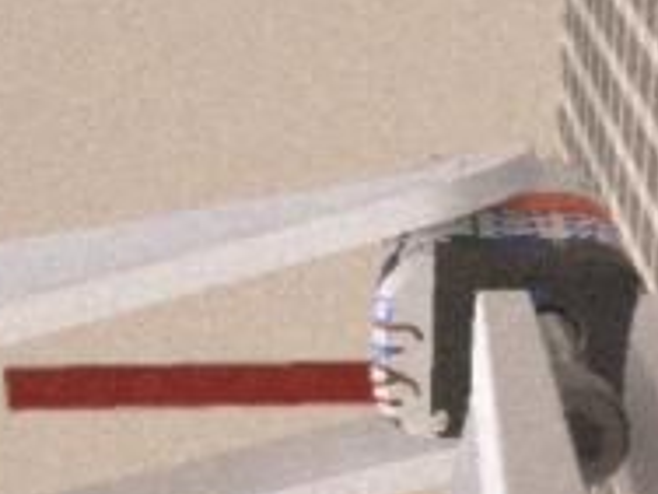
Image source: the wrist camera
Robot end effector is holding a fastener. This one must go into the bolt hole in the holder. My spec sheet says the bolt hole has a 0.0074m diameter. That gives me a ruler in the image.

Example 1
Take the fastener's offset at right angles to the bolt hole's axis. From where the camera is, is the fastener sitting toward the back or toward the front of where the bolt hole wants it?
front
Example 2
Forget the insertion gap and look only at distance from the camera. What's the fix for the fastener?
Move it away from the camera.
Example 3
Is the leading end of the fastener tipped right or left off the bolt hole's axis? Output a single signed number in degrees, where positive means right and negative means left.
0
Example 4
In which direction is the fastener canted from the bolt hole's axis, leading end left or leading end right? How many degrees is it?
0°
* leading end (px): [547, 340]
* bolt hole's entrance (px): [546, 340]
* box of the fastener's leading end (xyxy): [518, 313, 576, 368]
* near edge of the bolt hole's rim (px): [537, 306]
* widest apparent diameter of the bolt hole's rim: 72 px
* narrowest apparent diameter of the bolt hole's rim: 69 px
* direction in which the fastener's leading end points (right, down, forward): [-0.05, -0.33, 0.94]
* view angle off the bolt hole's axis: 16°
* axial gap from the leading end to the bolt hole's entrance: 2 mm
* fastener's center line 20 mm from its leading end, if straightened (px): [563, 402]
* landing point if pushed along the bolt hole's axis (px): [545, 334]
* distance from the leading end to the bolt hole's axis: 1 mm
